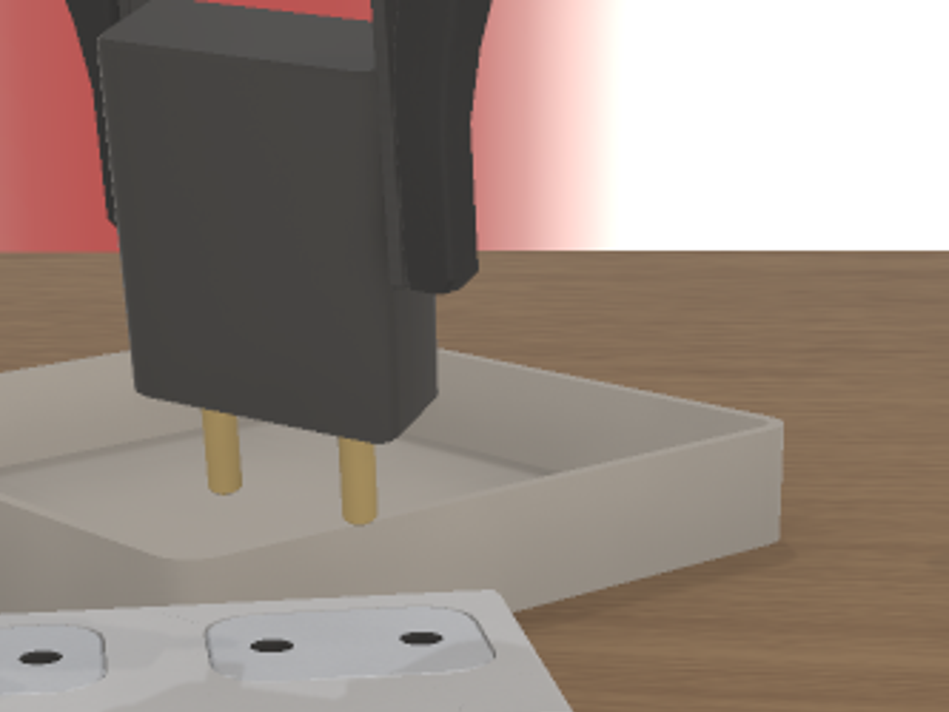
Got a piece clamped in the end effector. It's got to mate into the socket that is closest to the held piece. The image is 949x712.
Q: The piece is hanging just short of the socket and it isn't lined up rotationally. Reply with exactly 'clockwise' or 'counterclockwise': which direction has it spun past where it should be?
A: clockwise
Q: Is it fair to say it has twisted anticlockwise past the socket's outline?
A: No
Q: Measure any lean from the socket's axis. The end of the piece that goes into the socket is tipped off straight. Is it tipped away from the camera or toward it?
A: away
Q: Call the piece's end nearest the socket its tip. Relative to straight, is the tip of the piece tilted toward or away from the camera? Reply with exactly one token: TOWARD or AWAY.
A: AWAY
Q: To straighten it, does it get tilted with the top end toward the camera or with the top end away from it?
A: Top away
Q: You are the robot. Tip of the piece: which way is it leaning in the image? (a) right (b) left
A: a
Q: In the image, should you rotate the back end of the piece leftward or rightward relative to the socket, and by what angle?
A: Rightward, 2.1°
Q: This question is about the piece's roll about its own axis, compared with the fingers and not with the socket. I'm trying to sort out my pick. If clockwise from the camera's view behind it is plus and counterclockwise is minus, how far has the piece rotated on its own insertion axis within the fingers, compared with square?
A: -17.4°
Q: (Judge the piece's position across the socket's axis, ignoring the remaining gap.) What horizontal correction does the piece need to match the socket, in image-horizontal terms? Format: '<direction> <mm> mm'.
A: right 7 mm
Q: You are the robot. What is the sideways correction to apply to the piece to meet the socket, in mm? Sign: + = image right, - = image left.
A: +7 mm
